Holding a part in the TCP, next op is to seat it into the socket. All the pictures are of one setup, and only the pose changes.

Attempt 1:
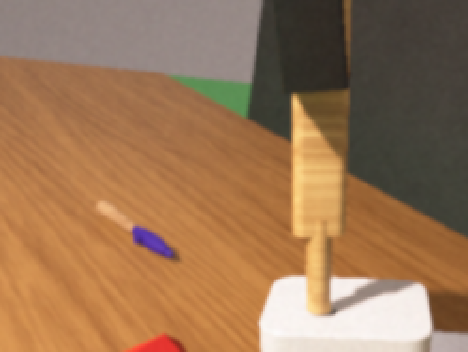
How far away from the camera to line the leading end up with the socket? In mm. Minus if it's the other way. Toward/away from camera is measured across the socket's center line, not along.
0.6

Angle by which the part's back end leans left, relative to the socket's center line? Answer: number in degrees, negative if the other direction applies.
0

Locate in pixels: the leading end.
(318, 310)

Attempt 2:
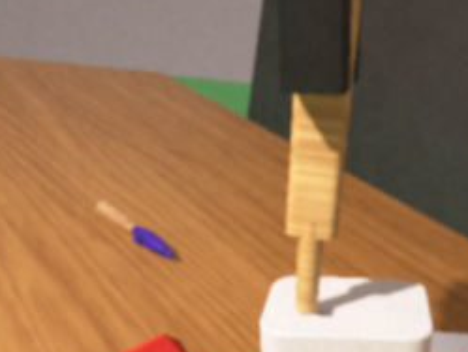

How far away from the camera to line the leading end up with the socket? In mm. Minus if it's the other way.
-0.1

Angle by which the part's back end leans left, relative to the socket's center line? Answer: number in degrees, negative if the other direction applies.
-4

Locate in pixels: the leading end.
(305, 308)

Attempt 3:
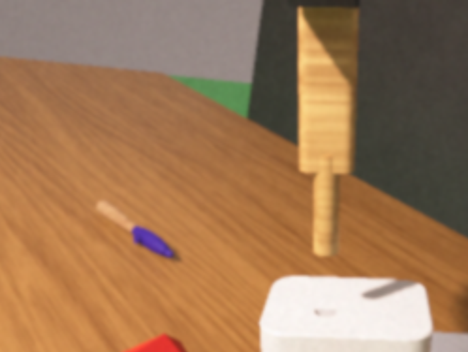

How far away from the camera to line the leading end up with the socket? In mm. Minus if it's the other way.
0.0

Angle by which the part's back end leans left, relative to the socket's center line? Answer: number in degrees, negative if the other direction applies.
0

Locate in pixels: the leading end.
(326, 251)

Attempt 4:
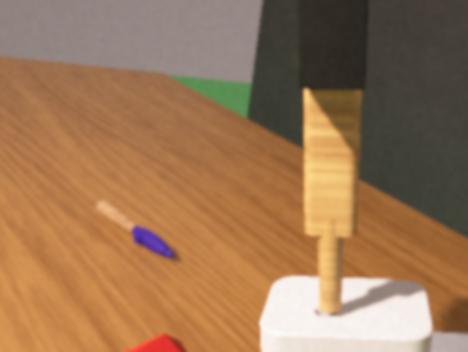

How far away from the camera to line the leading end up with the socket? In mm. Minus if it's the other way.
1.0

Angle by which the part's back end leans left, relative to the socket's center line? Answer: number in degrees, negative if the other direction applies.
0

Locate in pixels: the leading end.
(330, 308)

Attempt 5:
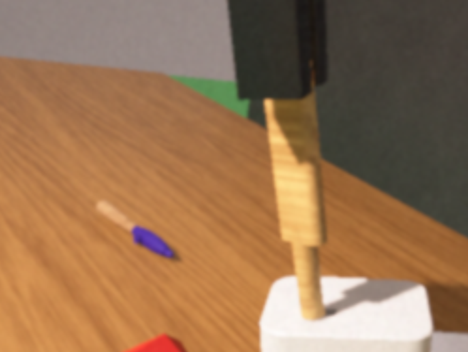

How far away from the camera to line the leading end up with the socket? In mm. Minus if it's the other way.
2.1

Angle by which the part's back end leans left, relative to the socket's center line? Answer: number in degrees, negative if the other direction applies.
5

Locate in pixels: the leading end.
(312, 315)

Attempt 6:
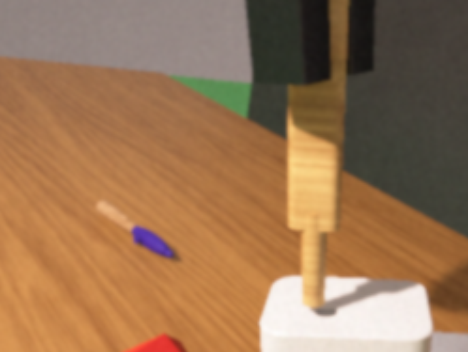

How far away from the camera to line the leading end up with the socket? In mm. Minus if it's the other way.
-0.1

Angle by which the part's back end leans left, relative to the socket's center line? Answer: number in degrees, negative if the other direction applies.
-1

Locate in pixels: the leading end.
(313, 302)

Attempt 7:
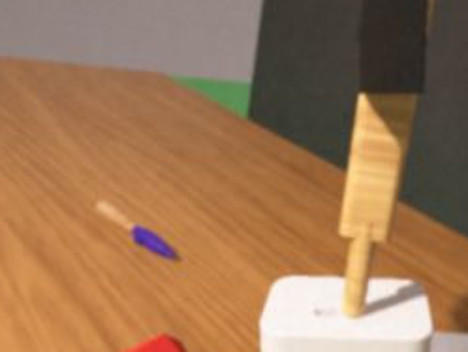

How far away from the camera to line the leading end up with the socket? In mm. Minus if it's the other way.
0.9

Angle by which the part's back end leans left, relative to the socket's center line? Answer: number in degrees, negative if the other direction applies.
-7

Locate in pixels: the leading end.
(352, 312)

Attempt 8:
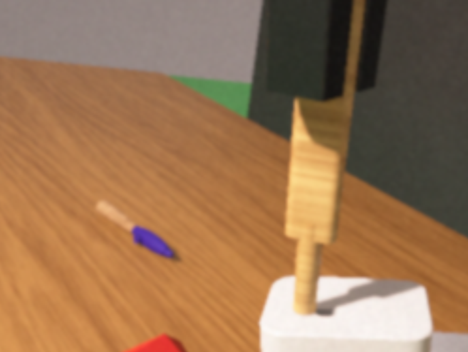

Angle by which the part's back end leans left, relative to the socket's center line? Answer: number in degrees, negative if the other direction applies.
-5

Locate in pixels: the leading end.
(304, 309)
